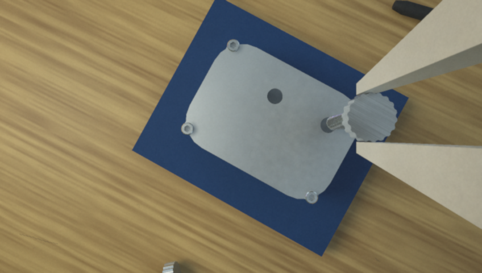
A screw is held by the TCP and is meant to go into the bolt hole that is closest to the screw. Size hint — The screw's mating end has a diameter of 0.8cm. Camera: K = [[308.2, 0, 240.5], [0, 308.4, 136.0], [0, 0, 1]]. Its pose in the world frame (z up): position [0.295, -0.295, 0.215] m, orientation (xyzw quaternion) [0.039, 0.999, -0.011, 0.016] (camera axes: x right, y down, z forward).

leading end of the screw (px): (333, 122)
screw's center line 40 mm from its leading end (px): (362, 118)
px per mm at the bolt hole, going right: 1.8
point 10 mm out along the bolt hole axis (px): (333, 124)
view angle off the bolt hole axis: 14.3°
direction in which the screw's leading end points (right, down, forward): [0.00, 0.00, 1.00]

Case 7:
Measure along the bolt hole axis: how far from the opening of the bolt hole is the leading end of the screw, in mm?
Can't tell exactly when looking along the axis: roughly 0 to 13 mm. A look from the side would settle it.
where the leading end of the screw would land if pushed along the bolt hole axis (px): (332, 123)

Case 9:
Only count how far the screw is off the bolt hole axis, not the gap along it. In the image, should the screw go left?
Yes

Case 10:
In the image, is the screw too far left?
No

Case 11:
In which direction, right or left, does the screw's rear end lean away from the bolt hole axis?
right

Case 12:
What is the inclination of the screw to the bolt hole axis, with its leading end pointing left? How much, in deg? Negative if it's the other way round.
+1.8

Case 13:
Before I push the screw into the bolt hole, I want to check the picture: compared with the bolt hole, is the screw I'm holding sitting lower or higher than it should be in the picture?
higher

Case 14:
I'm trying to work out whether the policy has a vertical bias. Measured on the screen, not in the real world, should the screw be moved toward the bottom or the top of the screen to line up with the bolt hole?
Bottom

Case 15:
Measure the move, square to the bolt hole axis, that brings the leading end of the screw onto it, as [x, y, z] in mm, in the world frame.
[2.5, 1.0, 0.0]

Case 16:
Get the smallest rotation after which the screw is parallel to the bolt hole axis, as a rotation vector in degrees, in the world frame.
[1, 2, 0]

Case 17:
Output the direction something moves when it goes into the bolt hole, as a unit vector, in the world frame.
[0.00, 0.00, -1.00]
